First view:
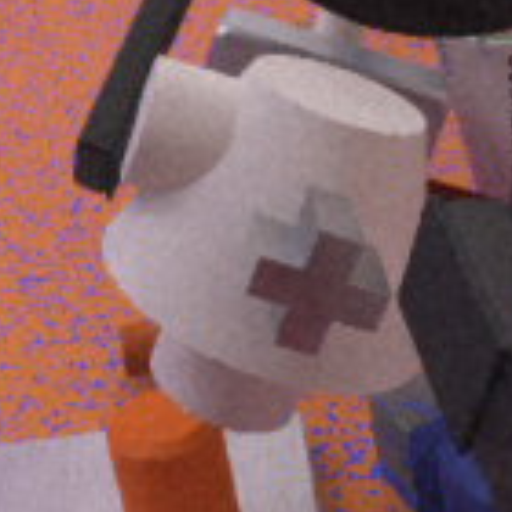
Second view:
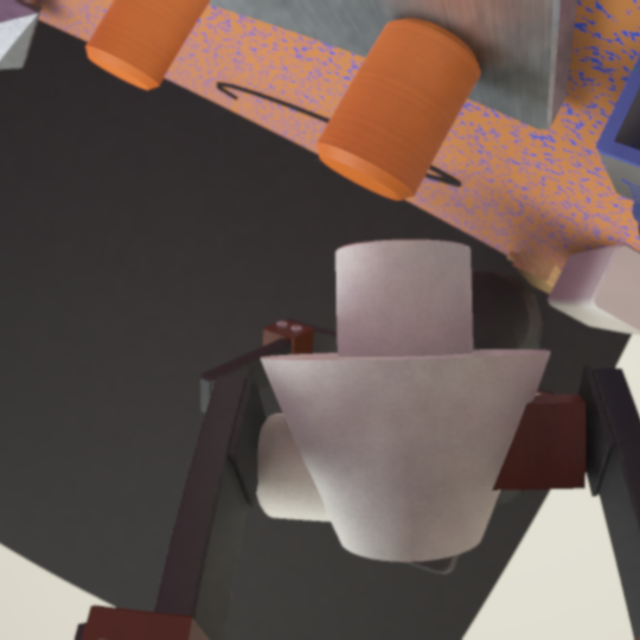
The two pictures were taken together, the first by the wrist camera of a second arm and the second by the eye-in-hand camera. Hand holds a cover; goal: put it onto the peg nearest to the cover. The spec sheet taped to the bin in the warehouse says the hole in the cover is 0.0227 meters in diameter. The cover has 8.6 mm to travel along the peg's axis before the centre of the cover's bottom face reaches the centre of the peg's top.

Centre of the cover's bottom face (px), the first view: (221, 384)
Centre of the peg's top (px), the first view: (160, 414)
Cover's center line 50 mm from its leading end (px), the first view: (318, 142)
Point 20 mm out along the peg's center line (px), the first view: (139, 322)
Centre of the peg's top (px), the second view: (360, 178)
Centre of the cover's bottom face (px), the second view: (403, 250)
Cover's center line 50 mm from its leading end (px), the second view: (409, 494)
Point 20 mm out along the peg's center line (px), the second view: (313, 268)
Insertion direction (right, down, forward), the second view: [0.46, -0.89, -0.01]
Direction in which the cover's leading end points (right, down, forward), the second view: [-0.02, -1.00, 0.03]
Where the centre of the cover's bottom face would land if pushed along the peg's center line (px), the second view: (422, 212)
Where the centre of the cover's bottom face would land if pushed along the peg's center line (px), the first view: (229, 425)

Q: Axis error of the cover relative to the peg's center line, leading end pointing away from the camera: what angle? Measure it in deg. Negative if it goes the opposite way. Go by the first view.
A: 5

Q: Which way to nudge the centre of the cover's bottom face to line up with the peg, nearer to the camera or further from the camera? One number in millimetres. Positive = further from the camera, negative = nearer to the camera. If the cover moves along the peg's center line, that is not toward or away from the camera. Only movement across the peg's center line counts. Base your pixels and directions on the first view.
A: 7.7

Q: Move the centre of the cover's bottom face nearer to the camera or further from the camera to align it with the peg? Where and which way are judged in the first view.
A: Further

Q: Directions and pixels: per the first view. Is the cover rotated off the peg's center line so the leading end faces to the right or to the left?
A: Left

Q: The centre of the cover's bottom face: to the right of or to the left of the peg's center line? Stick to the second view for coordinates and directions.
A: Right
